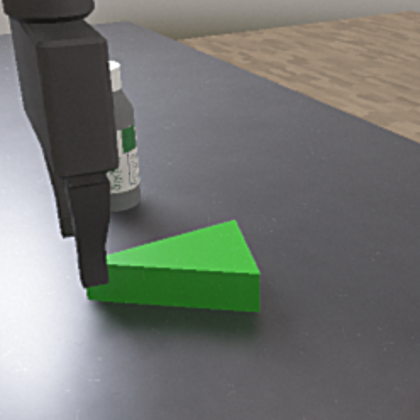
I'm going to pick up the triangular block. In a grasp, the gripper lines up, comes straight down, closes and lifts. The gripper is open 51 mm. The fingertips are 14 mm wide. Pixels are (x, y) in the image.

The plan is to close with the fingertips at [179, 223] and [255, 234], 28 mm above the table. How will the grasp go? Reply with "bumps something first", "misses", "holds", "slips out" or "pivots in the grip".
misses
